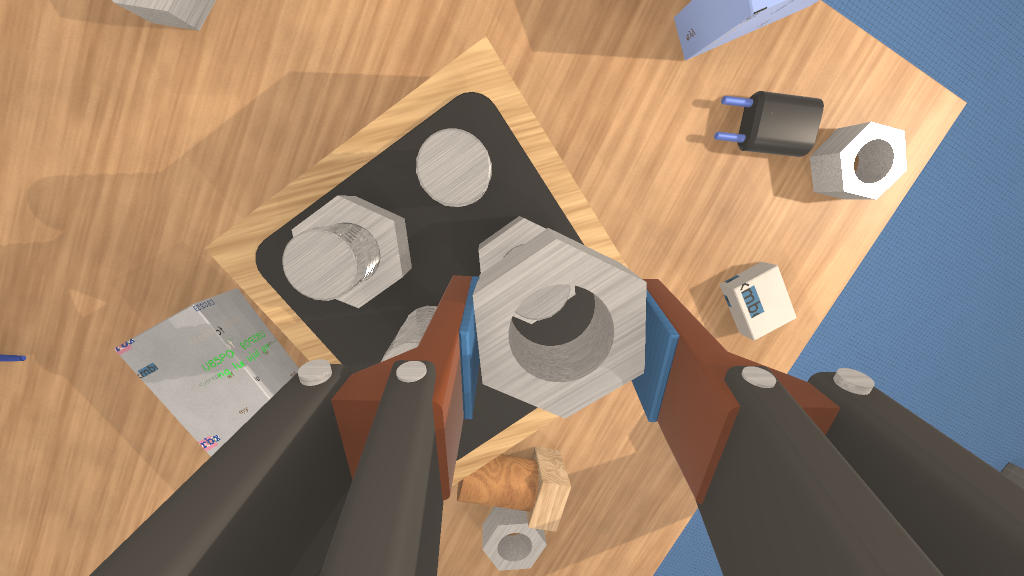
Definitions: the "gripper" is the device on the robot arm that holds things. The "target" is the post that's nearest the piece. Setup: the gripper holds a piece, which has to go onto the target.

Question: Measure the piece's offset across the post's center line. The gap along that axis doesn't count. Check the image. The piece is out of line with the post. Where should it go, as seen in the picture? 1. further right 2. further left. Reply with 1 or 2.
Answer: 2

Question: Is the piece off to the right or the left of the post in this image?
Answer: The right

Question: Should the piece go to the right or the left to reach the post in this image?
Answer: The left

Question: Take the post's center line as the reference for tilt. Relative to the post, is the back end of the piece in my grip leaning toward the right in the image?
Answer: No

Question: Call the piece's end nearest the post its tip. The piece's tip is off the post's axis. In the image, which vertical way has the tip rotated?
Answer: Up
